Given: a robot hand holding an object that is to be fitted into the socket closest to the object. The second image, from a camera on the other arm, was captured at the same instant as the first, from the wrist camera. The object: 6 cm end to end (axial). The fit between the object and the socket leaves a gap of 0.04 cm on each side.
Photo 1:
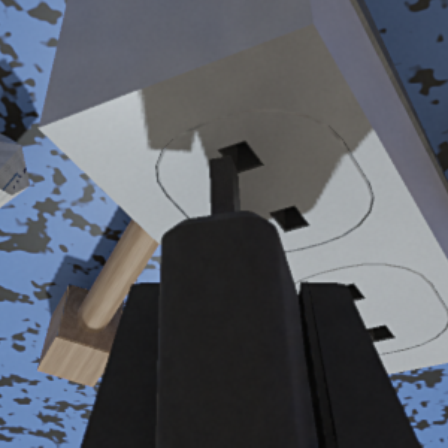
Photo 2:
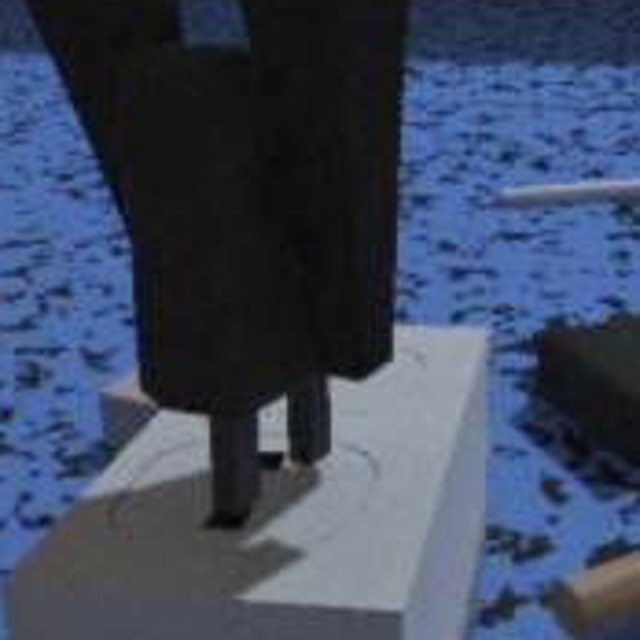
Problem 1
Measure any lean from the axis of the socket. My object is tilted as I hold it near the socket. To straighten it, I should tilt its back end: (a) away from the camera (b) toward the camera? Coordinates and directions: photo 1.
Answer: b

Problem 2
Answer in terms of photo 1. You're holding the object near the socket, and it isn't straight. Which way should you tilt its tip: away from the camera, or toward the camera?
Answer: away

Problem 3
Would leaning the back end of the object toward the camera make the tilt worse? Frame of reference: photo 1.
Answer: No

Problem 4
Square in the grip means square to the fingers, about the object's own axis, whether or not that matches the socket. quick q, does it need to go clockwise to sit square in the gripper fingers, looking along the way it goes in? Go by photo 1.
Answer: yes

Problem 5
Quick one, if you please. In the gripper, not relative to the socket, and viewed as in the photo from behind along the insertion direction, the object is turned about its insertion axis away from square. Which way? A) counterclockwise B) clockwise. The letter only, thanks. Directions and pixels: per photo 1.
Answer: A

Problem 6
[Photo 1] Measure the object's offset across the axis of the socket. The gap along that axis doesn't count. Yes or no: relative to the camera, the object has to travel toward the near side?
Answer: No

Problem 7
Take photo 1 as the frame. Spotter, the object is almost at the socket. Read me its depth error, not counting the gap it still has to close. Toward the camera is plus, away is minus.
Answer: +0.8 mm

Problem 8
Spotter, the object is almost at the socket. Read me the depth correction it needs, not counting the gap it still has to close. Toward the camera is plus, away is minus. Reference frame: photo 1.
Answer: -0.8 mm

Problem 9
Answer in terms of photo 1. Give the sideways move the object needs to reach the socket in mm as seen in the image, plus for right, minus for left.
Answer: +5.8 mm

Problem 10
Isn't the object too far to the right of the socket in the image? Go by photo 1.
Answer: No

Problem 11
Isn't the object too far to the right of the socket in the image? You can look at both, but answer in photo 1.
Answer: No

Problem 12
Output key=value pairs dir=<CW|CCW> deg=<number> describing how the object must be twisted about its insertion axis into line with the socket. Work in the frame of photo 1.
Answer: dir=CCW deg=14.8

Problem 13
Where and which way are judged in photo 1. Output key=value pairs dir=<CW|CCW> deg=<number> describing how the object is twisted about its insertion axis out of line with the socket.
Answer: dir=CW deg=14.8
